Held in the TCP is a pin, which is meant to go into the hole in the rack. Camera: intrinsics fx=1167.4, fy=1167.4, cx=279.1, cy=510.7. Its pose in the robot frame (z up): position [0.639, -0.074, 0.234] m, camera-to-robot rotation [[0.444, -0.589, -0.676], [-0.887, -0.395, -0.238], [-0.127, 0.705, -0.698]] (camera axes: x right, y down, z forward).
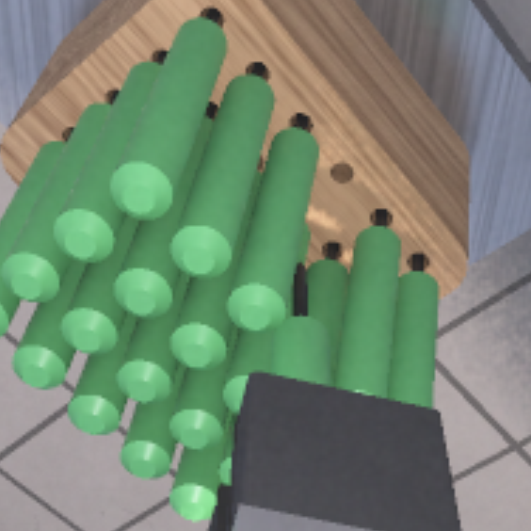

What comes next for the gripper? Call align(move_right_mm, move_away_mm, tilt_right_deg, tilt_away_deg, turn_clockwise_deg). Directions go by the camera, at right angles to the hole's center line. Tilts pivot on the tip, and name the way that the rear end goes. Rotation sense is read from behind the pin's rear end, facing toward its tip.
align(4.1, -1.6, -5, 9, 0)
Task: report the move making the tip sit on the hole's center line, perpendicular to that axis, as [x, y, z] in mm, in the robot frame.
[2.9, -3.4, 0.0]
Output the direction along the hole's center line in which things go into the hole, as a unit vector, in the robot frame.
[0.00, 0.00, -1.00]
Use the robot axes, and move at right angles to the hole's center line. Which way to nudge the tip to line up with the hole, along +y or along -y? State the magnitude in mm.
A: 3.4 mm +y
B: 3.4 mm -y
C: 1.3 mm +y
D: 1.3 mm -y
B
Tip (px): (299,262)
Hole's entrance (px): (342,172)
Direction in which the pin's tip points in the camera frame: [0.01, -0.61, 0.79]
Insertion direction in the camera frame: [0.13, -0.70, 0.70]
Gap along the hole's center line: 27.2 mm
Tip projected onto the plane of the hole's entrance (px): (317,176)
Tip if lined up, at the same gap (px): (326,258)
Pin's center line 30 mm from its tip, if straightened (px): (275,379)
